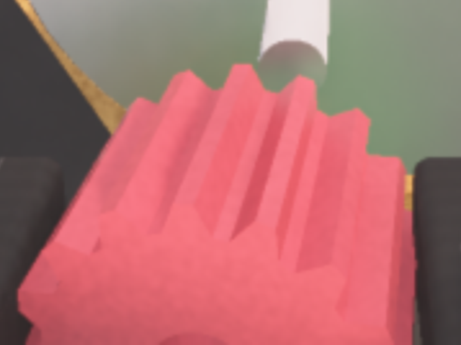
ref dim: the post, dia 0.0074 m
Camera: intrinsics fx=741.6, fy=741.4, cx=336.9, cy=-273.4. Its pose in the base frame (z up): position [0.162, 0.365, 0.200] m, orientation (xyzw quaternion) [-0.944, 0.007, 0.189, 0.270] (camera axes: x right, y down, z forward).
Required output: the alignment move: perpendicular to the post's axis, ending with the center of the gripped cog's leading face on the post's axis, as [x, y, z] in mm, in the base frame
[1.9, 0.1, -0.8]
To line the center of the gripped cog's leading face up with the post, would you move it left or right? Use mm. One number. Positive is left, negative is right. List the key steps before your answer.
Leading end at [255, 209], post at [292, 69]
Gap along the axis ≈ 17.5 mm
Pushed straight on, it lands at [273, 69]
Its miss has a component of 19.3 px left
Scale that way ≈ 9.4 px/mm
Offset = 19.3 / 9.4 = 2.1 mm
Answer: -2.1
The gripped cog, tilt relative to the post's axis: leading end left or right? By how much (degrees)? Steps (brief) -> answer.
Leading end at [255, 209]
10 mm back along its center line: [219, 326]
If it were straight, that would be at [239, 329]
The difference has a component of 20.7 px left
At about 14.27 px/mm, that's 20.7 / 14.27 = 1.5 mm
Its rear end leans asin(1.5 / 10) = 9° that way, so its leading end points right
Answer: Right, 9°
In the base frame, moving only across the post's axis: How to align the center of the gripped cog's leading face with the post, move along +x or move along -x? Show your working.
Move right ≈ 2.1 mm, along [0.90, 0.01, -0.43]
Move farther from the camera ≈ -0.2 mm, along [-0.29, -0.73, -0.62]
x: 2.1 × 0.9 + -0.2 × -0.29 = 1.9 mm
Answer: +x
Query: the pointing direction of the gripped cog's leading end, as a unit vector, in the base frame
[-0.18, 0.68, -0.71]
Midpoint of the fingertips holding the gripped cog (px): [239, 206]
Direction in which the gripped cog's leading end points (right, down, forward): [0.14, -0.20, 0.97]
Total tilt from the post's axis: 8°
